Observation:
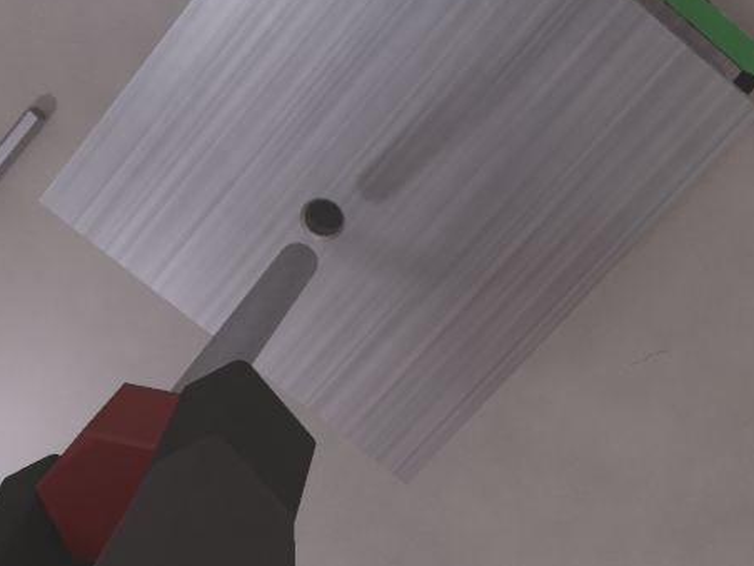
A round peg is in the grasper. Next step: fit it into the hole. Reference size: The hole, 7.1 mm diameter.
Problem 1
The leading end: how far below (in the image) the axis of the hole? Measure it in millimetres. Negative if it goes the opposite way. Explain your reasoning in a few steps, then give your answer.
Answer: Leading end at [298, 261], hole at [322, 219]
Gap along the axis ≈ 11.6 mm
Pushed straight in, it lands at [315, 237]
Its miss has a component of 18.0 px down in the image
Scale that way ≈ 5.13 px/mm
Offset = 18.0 / 5.13 = 3.5 mm
Answer: +3.5

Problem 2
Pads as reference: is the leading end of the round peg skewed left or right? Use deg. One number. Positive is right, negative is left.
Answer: -2

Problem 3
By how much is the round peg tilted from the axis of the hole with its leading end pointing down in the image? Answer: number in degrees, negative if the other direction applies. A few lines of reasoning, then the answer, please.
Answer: Leading end at [298, 261]
50 mm back along its center line: [194, 403]
If it were straight, that would be at [194, 404]
The difference has a component of 1.3 px up in the image
At about 6.87 px/mm, that's 1.3 / 6.87 = 0.2 mm
Its back end leans asin(0.2 / 50) = 0° that way
Answer: 0
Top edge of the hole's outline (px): [321, 201]
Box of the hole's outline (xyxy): [303, 201, 341, 237]
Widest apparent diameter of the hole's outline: 39 px
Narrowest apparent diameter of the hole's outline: 36 px
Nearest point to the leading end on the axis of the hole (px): [305, 242]
